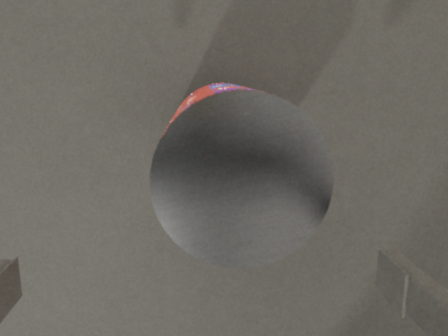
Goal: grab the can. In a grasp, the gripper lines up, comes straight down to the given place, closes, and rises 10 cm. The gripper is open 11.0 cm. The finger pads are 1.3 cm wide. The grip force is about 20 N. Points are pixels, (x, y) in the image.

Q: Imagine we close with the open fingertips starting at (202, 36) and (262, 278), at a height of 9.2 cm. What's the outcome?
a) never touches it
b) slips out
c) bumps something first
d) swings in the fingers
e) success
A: e
